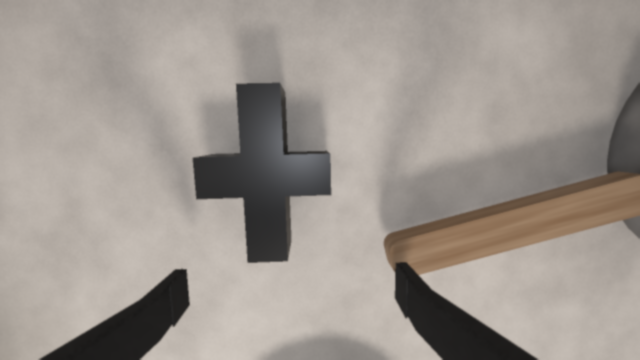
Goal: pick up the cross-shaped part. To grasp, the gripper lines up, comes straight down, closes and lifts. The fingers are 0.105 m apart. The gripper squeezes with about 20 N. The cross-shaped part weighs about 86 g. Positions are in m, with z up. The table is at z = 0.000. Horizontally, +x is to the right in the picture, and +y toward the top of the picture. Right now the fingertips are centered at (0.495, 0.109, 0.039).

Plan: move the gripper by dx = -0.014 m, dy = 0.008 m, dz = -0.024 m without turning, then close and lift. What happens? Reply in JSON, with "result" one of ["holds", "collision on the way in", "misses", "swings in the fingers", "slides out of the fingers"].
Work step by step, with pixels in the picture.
Open fingertips: (180, 253) and (360, 248)
Their height above the table: 0.015 m
Way in: clear.
The fingers overlap it by 0.017 m from their tips.
Width at the pads: 0.021 m
Once gripped, the pads press on it head-on.
Weight: about 86 g
Center of mass: (267, 172), 0.043 m horizontally from the middle of where it's gripped
The pads can hold that.
Answer: {"result": "holds"}
